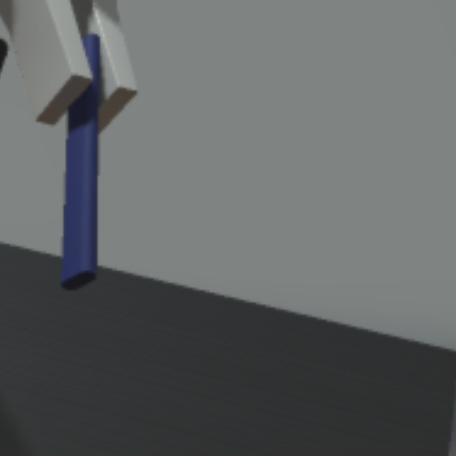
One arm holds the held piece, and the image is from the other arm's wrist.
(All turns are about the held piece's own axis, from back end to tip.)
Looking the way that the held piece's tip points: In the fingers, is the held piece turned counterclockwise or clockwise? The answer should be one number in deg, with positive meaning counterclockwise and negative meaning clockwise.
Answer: 9
